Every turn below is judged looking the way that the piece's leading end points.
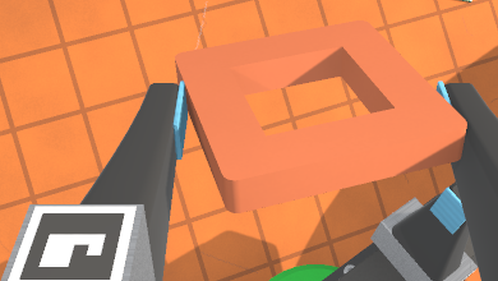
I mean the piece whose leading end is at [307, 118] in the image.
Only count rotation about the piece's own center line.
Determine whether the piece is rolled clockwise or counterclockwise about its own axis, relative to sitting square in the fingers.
Counterclockwise
